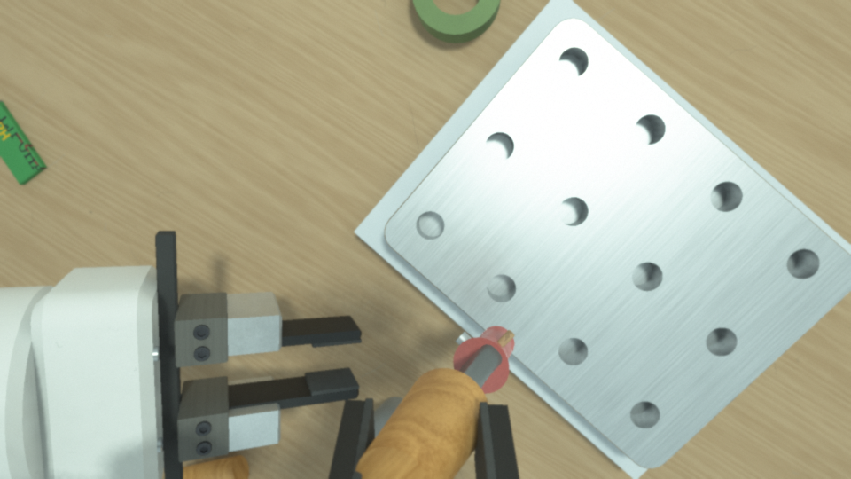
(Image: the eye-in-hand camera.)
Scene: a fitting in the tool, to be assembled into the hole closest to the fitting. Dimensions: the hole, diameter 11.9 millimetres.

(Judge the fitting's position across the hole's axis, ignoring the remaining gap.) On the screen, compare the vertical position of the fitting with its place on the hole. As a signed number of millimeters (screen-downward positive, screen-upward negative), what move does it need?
-10.1 mm
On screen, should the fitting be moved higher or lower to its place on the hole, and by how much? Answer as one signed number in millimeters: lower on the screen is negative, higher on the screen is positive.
+10.1 mm
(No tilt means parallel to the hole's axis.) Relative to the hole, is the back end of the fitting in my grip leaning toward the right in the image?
No
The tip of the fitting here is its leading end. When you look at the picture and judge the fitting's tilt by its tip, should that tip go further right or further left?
The tip should go further left.
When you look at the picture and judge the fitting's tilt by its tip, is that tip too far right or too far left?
The tip is too far right.
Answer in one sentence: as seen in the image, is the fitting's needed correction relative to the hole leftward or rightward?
Its needed correction is rightward.
